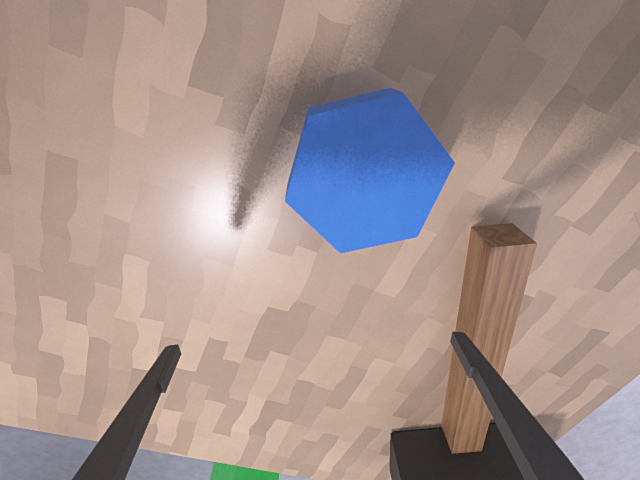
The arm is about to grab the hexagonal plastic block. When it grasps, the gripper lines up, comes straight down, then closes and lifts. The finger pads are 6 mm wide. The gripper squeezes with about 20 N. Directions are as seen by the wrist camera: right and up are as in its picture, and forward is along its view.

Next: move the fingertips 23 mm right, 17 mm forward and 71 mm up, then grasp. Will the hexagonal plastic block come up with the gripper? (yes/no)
yes

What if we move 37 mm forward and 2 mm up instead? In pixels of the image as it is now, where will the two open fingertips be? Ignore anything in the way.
[210, 320] and [423, 311]
